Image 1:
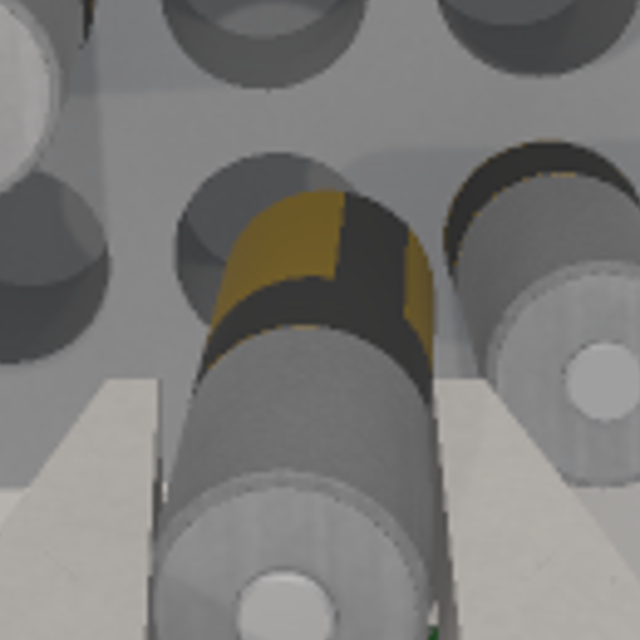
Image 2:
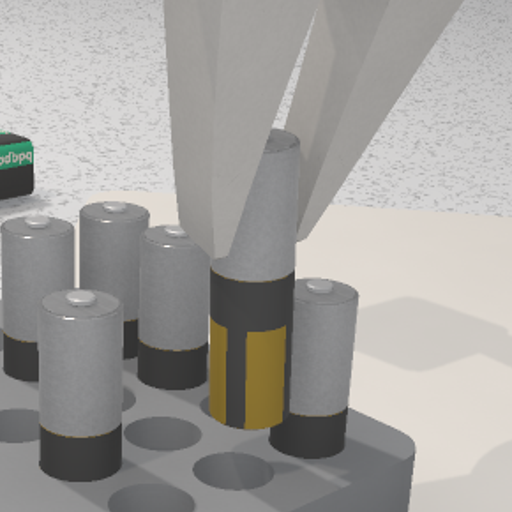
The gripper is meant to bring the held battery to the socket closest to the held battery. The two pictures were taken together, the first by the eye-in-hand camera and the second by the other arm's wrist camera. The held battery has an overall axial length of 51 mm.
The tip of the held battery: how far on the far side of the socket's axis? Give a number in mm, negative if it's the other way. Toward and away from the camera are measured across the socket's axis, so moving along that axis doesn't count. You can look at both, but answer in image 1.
-0.2
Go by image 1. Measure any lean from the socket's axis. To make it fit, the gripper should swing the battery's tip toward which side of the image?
Left
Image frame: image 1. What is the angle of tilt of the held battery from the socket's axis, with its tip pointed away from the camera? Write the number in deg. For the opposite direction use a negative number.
-1
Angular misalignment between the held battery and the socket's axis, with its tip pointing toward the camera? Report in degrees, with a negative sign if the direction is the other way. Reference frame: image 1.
1
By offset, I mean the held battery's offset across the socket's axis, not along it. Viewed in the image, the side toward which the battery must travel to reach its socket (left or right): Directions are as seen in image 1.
Left
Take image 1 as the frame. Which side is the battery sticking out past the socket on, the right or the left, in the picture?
right
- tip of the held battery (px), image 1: (328, 290)
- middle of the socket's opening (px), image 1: (276, 252)
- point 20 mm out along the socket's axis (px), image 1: (280, 338)
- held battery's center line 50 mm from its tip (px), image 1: (285, 611)
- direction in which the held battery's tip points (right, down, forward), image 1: [0.07, -0.19, 0.98]
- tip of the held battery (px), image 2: (249, 411)
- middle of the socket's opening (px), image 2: (233, 470)
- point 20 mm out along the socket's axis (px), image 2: (239, 368)
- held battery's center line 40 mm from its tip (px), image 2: (254, 197)
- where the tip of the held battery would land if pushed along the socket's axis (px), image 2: (246, 464)
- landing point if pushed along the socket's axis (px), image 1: (324, 247)
